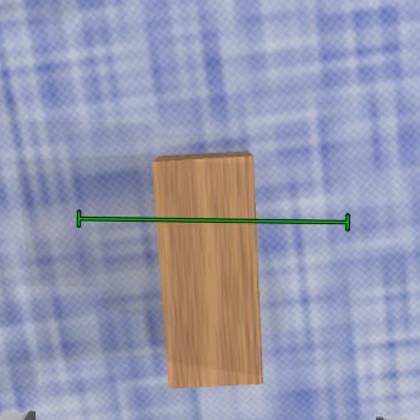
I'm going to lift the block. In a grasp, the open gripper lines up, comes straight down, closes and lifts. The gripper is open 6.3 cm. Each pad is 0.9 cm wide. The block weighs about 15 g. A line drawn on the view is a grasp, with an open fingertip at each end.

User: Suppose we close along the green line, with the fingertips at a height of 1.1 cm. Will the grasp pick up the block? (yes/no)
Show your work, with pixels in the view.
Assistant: Open fingertips: [78, 218] and [347, 222]
Way in: clear.
The fingers overlap it by 1.0 cm from their tips.
Width at the pads: 2.1 cm
Once gripped, the pads press on it head-on.
Weight: about 15 g
Center of mass: [209, 265], 1.1 cm horizontally from the middle of where it's gripped
The pads can hold that.
Answer: yes
